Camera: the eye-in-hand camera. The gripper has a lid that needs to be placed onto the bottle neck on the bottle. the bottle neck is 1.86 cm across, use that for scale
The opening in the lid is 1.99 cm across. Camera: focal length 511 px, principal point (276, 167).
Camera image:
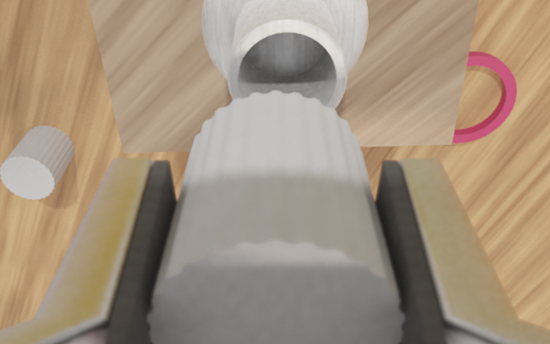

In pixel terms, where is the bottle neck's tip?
(287, 80)
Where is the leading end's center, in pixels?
(276, 169)
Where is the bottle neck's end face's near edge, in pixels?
(286, 20)
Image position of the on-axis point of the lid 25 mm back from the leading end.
(276, 300)
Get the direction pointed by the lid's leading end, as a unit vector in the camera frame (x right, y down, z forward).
[0.00, -0.56, 0.83]
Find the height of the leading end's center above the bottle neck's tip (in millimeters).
10.3 mm
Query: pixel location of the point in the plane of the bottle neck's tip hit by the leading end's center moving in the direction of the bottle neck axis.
(276, 134)
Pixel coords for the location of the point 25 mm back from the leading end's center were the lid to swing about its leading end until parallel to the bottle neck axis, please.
(276, 300)
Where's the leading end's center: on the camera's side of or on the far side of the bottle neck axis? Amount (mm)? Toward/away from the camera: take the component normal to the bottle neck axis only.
far side, 9.6 mm
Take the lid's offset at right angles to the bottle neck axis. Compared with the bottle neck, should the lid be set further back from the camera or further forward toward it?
Further forward
